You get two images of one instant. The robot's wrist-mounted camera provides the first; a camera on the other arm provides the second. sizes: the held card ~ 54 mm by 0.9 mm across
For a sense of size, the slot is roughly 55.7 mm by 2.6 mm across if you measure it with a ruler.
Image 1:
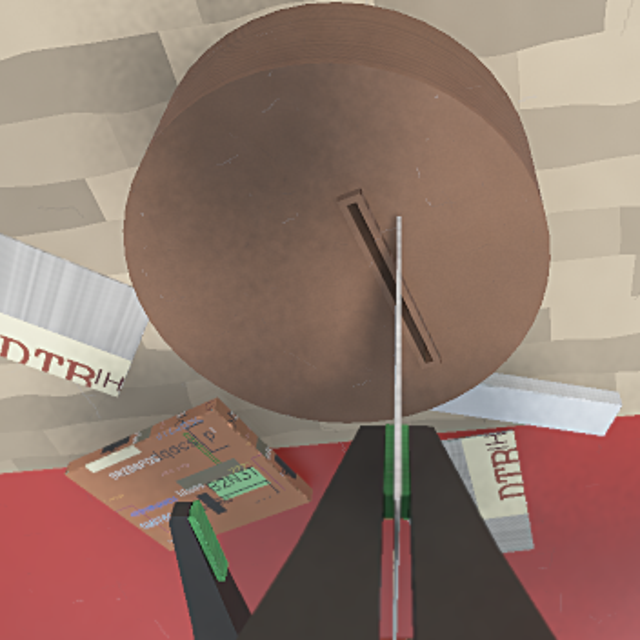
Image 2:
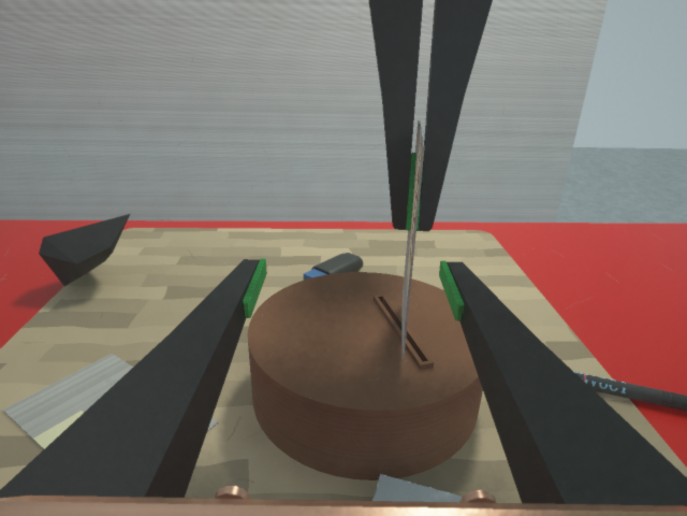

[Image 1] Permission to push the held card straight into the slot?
Not yet. Roll the held card 23° counterclockwise, as seen from its rear end. Shift the held card 1.0 mm left and 2.6 mm toward the camera. Then guide it straight in.
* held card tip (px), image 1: (397, 305)
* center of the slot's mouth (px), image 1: (394, 290)
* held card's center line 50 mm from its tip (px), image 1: (396, 444)
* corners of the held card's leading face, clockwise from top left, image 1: (397, 221), (400, 221), (397, 375), (394, 375)
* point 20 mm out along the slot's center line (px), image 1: (393, 339)
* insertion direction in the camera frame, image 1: [0.01, -0.74, 0.67]
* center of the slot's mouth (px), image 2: (400, 325)
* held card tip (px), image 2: (403, 323)
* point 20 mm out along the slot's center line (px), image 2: (403, 287)
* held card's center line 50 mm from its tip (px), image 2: (412, 220)
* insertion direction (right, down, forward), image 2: [-0.03, 0.90, 0.44]
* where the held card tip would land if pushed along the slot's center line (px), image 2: (402, 328)
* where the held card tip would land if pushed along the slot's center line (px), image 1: (397, 298)
